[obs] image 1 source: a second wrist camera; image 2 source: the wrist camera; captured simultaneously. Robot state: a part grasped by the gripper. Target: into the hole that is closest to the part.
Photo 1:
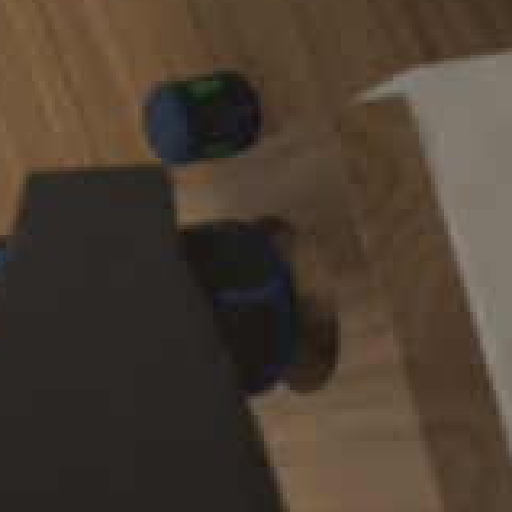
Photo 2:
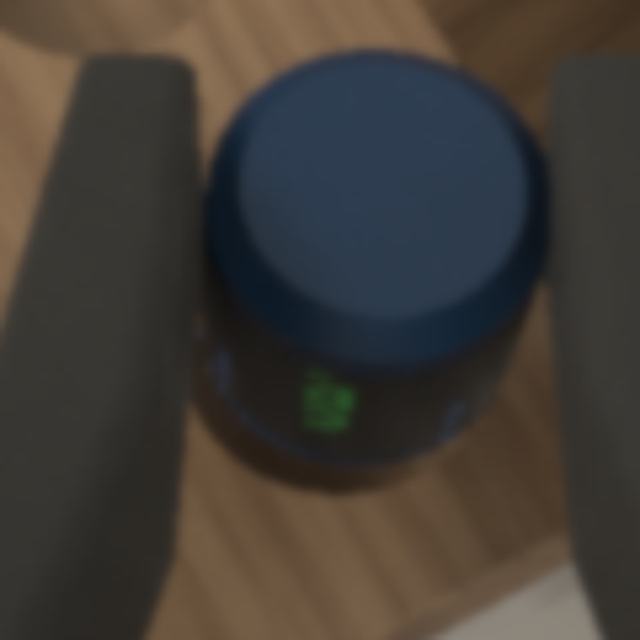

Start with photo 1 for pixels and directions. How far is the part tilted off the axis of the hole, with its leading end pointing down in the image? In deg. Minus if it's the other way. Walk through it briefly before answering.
Leading end at (259, 304)
10 mm back along its center line: (181, 318)
If it were straight, that would be at (183, 325)
The difference has a component of 7.5 px up in the image
At about 9.1 px/mm, that's 7.5 / 9.1 = 0.8 mm
Its rear end leans asin(0.8 / 10) = 5° that way, so its leading end points down in the image
So: 5
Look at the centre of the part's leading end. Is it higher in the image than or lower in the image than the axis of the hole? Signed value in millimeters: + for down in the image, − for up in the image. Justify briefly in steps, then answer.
Leading end at (259, 304), hole at (286, 304)
Gap along the axis ≈ 3.9 mm
Pushed straight in, it lands at (287, 296)
Its miss has a component of 7.5 px up in the image
Scale that way ≈ 8.72 px/mm
Offset = 7.5 / 8.72 = 0.9 mm
So: -0.9
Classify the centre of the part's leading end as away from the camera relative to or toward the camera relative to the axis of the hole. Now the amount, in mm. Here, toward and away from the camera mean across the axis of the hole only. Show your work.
Photo 1: leading end at (259, 304), hole at (286, 304)
Photo 2: leading end at (355, 332), hole at (338, 346)
Let g be the gap along the axis, d the offset away from photo 1's camera, and s the offset downward in photo 1
s ≈ -0.9 mm
In photo 1 it looks 2.9 mm out along the axis: 0.86 g + 0.51 d = 2.9
In photo 2 it looks 0.9 mm out along the axis: 0.32 g + 0.85 d - 0.41 s = 0.9
Solving: g = 3.9 mm, d = -0.8 mm
So: Toward, 0.8 mm
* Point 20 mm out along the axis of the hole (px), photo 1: (133, 348)
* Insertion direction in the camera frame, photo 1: [0.89, -0.25, 0.39]
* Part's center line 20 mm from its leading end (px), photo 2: (379, 209)
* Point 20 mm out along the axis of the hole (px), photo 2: (334, 239)
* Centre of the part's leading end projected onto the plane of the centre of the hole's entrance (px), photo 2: (356, 351)
